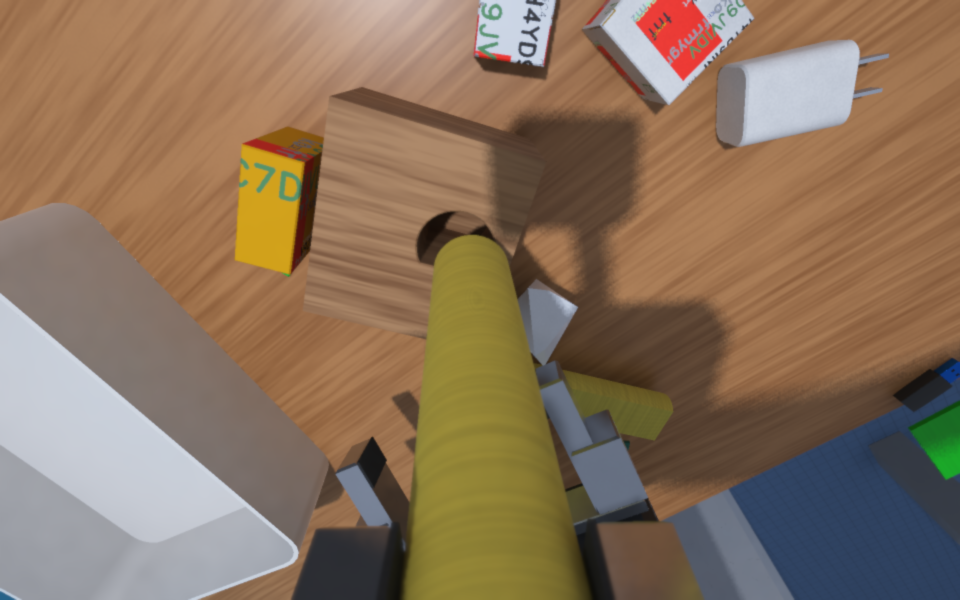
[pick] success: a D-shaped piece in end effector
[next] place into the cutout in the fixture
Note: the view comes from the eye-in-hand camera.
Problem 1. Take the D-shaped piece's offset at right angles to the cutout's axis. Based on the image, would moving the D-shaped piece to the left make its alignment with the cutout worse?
No

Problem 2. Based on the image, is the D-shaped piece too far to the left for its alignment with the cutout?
No

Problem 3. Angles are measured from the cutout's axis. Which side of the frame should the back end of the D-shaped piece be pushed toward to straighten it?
Left

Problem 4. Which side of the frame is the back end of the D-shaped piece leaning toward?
Right

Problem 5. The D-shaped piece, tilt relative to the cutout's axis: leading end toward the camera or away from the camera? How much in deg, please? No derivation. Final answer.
Toward, 0.4°

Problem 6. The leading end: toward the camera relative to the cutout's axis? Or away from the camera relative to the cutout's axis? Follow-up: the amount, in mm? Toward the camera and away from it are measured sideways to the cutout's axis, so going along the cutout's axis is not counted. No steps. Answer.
Away, 4.7 mm

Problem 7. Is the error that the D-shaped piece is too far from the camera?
Yes

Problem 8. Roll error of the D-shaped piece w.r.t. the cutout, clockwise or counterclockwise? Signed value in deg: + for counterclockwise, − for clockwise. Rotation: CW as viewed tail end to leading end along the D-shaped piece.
18.0

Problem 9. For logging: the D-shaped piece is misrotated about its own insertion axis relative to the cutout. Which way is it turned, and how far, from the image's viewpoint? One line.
counterclockwise 18.0 degrees
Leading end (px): (471, 270)
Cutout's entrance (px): (455, 250)
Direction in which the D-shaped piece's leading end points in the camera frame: [-0.05, -0.48, 0.88]
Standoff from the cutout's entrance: 8.4 mm
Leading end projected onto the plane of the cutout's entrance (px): (471, 261)
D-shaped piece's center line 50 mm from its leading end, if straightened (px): (471, 343)
